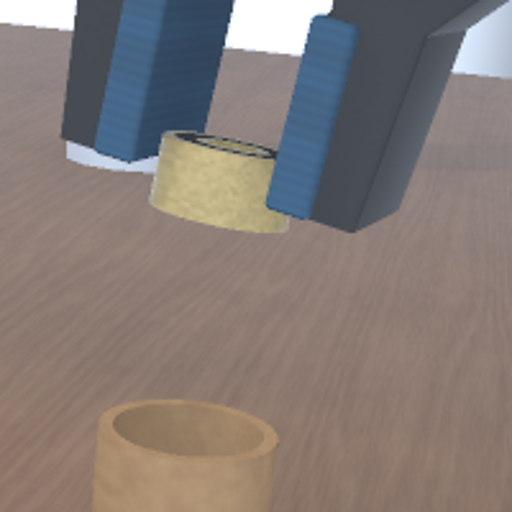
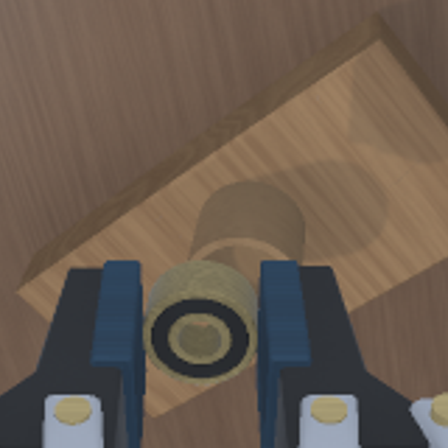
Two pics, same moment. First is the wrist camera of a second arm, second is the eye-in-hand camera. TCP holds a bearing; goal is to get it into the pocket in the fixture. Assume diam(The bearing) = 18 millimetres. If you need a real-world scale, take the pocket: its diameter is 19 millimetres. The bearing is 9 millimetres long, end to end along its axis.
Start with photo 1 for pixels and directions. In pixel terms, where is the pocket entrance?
[188, 429]
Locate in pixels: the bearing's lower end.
[218, 215]
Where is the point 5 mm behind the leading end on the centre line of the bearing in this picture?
[226, 176]
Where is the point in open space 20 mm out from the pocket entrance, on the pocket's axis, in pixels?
[204, 274]
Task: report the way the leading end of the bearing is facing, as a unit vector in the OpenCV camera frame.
[-0.19, 0.94, 0.30]
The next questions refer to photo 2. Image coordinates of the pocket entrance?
[241, 286]
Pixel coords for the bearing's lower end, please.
[202, 308]
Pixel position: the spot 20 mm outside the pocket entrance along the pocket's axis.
[230, 354]
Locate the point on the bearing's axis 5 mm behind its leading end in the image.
[201, 325]
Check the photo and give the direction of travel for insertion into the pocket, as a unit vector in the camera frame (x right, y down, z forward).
[0.14, -0.59, 0.80]
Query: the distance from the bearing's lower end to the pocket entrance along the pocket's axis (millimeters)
24.4
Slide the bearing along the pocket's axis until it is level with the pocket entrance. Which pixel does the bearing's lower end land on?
[220, 226]
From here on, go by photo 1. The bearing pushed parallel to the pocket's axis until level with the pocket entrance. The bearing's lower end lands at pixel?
[199, 395]
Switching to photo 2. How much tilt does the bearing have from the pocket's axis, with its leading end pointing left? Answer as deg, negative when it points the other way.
4
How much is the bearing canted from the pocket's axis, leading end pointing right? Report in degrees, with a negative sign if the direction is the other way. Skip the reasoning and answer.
-4
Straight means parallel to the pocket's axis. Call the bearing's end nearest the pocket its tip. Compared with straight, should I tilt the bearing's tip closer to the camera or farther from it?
Closer to the camera.
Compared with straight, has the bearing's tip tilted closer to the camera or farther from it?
Farther from the camera.
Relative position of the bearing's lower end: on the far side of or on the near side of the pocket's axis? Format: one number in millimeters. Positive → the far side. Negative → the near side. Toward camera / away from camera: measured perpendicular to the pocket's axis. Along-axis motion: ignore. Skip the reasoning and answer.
-12.6
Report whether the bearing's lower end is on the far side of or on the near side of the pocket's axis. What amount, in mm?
12.6 mm to the near side
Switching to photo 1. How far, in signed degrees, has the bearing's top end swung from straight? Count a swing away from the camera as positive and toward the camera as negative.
+3°
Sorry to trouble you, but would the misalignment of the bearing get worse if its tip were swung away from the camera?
No
